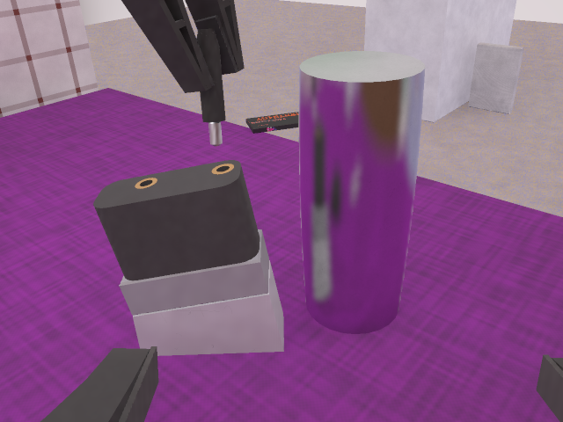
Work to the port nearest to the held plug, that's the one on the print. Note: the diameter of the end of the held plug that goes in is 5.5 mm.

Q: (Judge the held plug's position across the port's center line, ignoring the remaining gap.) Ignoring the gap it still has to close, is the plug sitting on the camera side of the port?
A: No

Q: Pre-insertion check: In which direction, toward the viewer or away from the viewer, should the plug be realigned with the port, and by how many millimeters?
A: Toward the viewer, 8.4 mm

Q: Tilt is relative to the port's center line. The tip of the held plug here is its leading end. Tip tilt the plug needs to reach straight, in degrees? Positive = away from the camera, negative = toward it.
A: +10°

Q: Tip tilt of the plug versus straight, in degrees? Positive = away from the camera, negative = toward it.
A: -10°

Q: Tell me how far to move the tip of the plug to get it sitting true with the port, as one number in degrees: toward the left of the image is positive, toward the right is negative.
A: -10°

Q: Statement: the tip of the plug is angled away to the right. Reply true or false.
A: false

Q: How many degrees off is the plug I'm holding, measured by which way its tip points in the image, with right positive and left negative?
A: -10°
